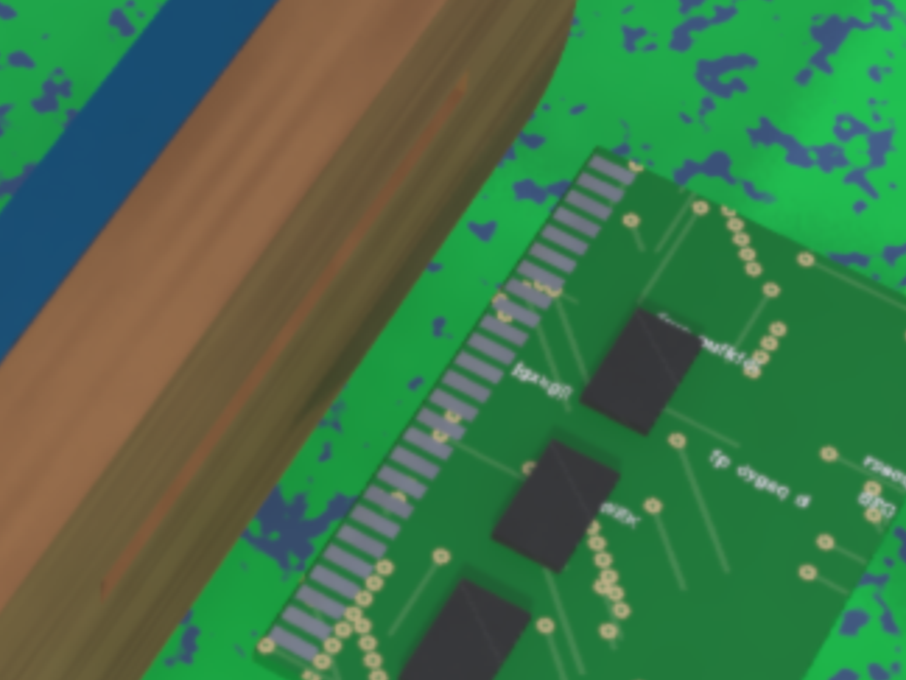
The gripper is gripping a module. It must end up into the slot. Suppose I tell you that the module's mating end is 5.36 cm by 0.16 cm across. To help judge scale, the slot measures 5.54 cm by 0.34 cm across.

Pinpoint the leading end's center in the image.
(432, 390)
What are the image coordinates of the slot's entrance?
(293, 324)
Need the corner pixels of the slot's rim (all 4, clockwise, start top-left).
(470, 65), (465, 92), (100, 606), (100, 583)
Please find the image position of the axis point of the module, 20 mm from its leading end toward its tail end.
(669, 512)
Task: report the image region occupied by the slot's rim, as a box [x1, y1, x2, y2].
[100, 65, 470, 606]
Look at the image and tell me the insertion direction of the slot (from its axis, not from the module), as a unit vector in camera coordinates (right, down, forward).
[-0.86, -0.46, 0.23]
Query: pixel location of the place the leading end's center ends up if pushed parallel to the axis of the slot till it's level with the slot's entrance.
(298, 321)
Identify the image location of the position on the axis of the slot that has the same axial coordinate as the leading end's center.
(427, 393)
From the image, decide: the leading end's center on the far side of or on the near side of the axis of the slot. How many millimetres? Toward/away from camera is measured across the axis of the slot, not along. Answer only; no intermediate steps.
1 mm to the far side
